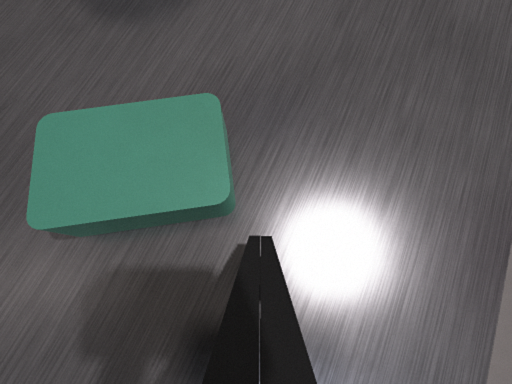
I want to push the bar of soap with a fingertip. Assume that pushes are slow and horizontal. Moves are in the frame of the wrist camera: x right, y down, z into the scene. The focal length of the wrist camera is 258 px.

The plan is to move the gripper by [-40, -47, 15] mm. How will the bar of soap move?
It slides, and turns counterclockwise by about 30° (seen from above).

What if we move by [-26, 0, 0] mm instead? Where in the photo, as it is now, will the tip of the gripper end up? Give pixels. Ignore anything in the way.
[194, 251]

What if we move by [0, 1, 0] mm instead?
[260, 254]

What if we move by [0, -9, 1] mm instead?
[260, 227]
